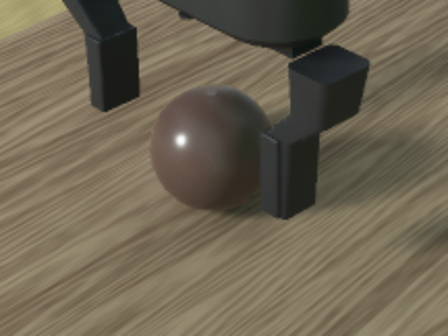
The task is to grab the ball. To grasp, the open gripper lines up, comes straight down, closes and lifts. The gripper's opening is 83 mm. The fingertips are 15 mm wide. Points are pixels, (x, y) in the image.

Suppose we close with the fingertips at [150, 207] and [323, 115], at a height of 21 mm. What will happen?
It's held firmly, and lifts cleanly.
